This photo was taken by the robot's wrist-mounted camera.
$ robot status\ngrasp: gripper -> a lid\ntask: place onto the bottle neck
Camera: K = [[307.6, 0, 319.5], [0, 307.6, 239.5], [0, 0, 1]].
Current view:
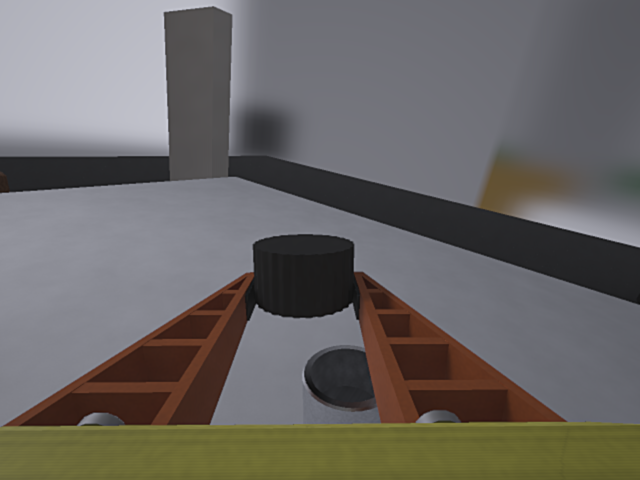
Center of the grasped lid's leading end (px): (304, 297)
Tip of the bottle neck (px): (348, 372)
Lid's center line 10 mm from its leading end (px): (304, 269)
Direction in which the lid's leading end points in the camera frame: [0.00, 0.98, 0.20]
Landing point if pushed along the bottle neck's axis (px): (305, 340)

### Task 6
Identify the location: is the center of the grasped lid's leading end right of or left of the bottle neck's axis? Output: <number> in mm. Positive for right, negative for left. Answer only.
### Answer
-14.8

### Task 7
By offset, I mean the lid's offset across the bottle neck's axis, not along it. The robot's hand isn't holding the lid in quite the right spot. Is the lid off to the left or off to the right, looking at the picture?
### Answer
It's off to the left.

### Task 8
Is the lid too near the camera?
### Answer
No

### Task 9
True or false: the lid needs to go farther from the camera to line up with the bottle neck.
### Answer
False

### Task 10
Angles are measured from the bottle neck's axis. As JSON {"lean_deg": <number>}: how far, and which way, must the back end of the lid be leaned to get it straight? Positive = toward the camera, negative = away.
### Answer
{"lean_deg": 5}

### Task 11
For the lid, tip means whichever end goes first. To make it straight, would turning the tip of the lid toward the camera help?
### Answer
No
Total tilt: 5°
